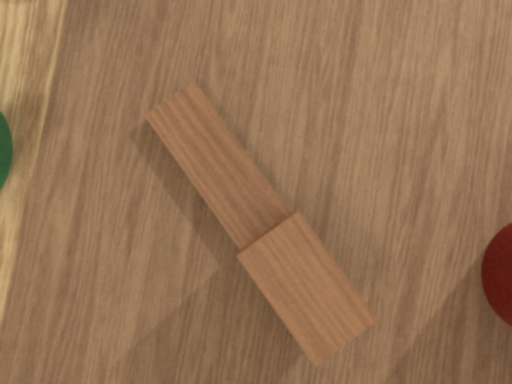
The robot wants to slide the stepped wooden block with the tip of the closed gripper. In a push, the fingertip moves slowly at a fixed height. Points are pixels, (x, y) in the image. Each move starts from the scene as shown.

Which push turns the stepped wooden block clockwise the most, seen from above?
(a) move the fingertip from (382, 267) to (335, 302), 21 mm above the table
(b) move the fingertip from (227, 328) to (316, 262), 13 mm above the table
(a)

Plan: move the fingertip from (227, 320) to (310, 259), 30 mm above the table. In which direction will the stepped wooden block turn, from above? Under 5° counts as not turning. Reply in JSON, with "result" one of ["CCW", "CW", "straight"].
{"result": "CCW"}

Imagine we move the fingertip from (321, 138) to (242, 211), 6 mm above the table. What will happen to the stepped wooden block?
It slides, and turns counterclockwise by about 25° (seen from above).
